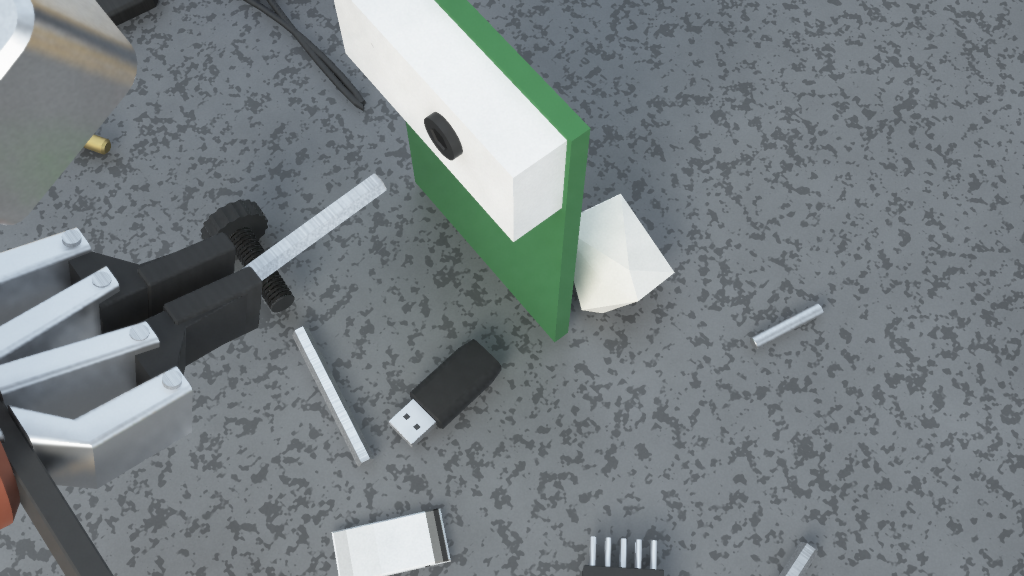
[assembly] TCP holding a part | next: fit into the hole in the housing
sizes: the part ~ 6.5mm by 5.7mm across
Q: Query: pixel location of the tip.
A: [380, 181]

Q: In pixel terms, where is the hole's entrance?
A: [438, 139]

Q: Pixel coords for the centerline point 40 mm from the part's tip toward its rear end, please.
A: [260, 268]

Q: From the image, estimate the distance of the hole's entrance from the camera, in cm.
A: 32.1 cm

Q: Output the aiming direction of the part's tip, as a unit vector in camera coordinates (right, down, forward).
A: [0.77, -0.60, 0.23]

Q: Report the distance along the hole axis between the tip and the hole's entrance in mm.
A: 20 mm

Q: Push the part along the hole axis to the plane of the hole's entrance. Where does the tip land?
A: [437, 143]

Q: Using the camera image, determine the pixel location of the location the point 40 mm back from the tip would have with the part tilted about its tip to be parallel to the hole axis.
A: [257, 263]

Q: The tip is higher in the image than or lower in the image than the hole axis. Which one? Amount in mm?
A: Lower, 1 mm

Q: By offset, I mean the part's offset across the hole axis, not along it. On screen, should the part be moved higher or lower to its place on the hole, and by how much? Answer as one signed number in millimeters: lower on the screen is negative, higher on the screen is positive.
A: +1 mm

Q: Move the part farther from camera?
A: No

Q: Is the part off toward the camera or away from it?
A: away

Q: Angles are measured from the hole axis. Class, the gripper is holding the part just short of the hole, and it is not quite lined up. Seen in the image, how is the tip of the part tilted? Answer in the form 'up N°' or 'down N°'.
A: up 2°

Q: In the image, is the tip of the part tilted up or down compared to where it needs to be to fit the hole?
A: up
